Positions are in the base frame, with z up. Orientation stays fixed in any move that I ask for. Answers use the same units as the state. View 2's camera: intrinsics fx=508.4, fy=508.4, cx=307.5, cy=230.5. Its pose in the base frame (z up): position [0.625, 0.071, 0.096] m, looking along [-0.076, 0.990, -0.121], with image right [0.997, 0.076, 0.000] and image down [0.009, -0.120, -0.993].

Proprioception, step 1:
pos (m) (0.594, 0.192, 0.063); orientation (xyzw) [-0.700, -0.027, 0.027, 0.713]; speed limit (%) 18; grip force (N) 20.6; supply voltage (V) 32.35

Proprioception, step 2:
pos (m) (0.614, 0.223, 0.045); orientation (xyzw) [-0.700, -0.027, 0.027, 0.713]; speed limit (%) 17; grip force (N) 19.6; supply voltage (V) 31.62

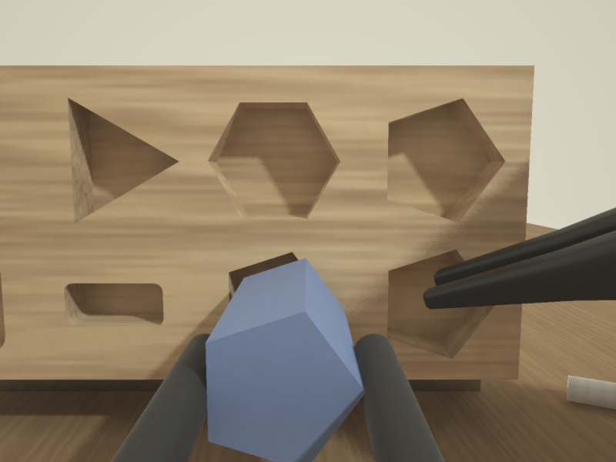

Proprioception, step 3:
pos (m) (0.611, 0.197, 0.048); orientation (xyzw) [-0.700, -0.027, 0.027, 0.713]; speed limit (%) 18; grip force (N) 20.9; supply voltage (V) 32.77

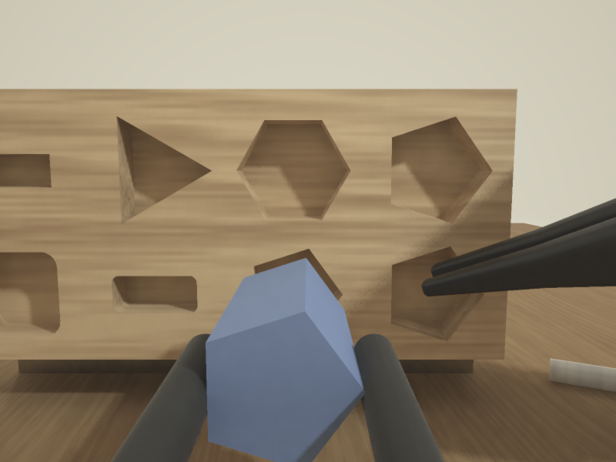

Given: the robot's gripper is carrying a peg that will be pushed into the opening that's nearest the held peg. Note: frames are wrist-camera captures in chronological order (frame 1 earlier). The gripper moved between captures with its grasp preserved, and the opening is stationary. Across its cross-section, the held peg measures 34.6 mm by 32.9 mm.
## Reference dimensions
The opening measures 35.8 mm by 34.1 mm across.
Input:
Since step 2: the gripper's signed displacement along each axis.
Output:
(-0.003, -0.026, 0.003)
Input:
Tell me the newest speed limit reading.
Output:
18%
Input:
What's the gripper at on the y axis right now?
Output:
0.197 m
